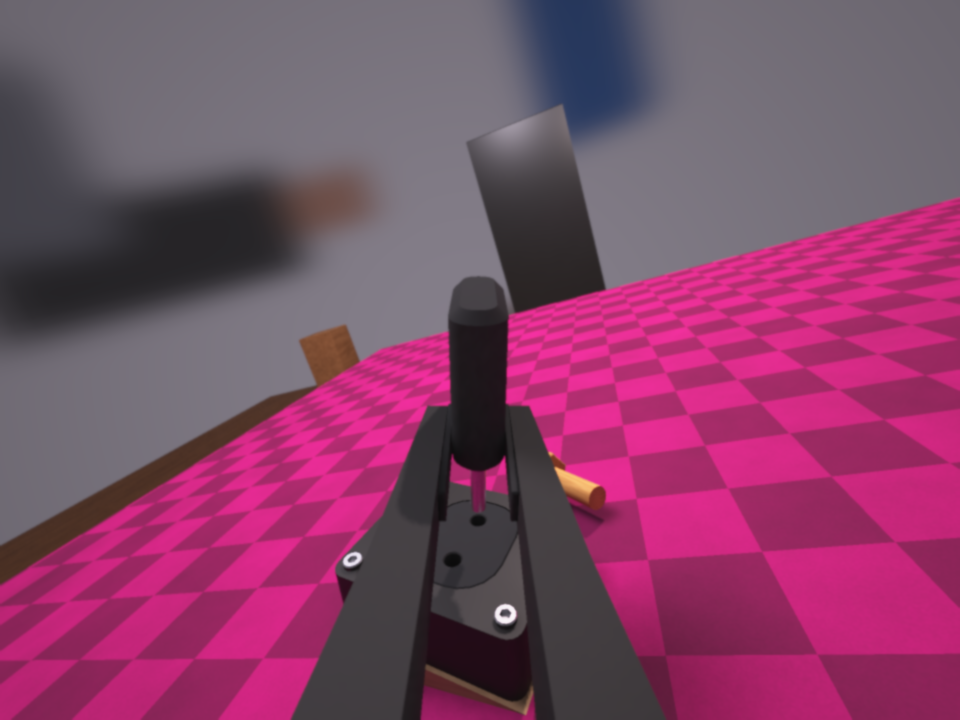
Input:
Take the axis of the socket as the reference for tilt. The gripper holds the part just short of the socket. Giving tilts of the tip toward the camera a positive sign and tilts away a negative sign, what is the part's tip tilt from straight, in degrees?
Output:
-6°
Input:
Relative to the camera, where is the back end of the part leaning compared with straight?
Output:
Toward the camera
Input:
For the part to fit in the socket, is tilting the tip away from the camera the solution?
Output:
No
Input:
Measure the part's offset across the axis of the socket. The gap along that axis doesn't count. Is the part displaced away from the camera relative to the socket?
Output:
No
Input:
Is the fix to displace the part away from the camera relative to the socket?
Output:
Yes
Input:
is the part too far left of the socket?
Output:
no
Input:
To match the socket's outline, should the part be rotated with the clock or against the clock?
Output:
with
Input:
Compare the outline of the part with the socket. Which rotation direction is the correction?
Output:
Clockwise
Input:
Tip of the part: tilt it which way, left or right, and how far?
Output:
4° to the right
